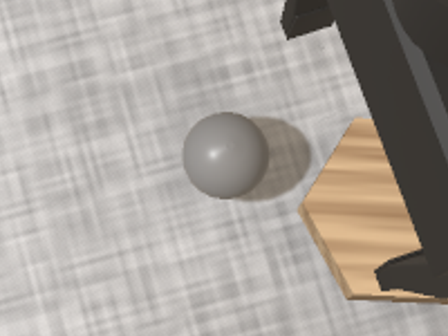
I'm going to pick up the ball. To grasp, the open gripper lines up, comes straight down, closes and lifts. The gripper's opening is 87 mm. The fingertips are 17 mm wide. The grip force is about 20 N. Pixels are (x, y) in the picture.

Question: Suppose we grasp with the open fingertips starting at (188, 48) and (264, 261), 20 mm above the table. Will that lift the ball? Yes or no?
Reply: Yes
